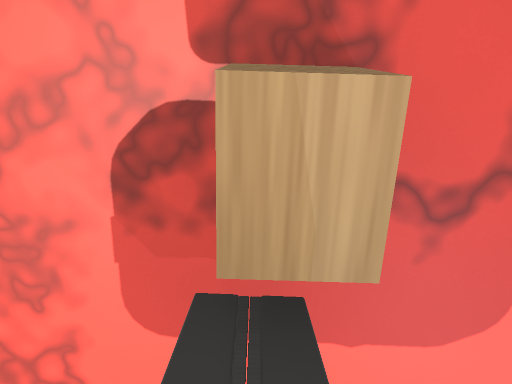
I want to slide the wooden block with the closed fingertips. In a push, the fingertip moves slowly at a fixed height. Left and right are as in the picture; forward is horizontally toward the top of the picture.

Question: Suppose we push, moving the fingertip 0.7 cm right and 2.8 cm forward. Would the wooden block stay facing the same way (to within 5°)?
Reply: Yes

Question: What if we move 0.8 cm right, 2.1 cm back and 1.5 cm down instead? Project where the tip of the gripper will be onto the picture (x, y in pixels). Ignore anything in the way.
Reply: [280, 359]

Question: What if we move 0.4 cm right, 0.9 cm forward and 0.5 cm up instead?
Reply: [266, 316]

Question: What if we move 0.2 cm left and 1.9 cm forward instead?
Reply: [237, 260]
